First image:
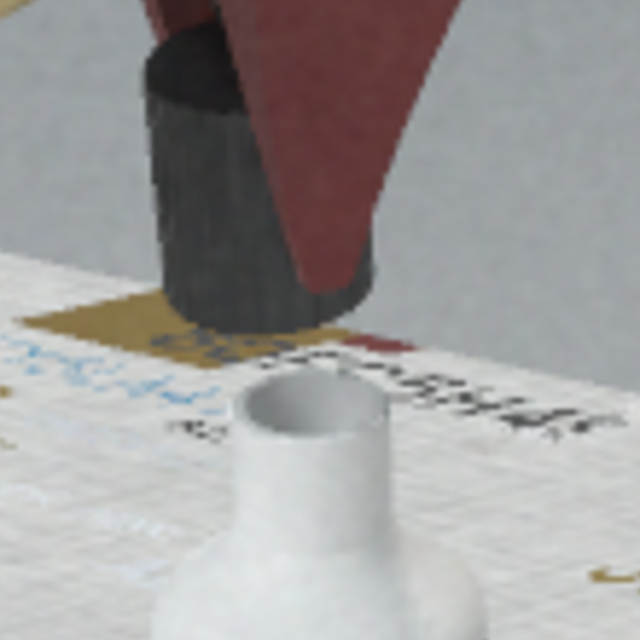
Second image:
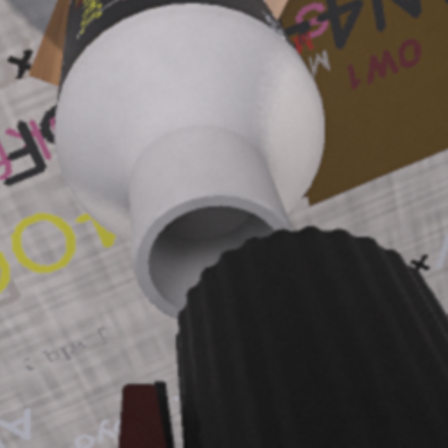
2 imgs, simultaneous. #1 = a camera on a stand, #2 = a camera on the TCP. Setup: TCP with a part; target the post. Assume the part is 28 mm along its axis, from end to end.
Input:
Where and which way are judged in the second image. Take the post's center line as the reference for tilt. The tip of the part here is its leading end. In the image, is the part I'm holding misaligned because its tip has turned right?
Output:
Yes
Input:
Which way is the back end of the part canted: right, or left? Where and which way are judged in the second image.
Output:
It's canted left.
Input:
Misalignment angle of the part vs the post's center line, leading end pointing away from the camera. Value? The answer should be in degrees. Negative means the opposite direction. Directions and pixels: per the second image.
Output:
4
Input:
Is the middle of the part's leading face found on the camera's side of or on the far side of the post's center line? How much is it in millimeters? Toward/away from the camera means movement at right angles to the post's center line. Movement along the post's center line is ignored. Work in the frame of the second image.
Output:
0.0 mm
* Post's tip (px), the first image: (309, 404)
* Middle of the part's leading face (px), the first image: (269, 283)
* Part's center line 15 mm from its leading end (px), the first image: (258, 167)
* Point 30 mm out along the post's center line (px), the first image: (299, 163)
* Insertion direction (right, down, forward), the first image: [0.05, 0.88, 0.47]
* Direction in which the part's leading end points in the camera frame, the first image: [0.09, 0.85, 0.52]
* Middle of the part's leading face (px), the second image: (306, 339)
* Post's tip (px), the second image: (216, 263)
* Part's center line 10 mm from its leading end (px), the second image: (334, 430)
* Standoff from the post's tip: 12.8 mm
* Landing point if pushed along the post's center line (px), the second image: (275, 249)
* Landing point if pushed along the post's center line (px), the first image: (273, 384)
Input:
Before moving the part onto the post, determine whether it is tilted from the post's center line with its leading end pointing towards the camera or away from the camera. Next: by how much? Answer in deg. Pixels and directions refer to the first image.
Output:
Away, 4°
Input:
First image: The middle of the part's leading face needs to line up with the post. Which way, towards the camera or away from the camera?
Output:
Towards
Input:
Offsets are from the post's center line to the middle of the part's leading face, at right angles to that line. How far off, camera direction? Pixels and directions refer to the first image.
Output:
5.1 mm too far from the camera.
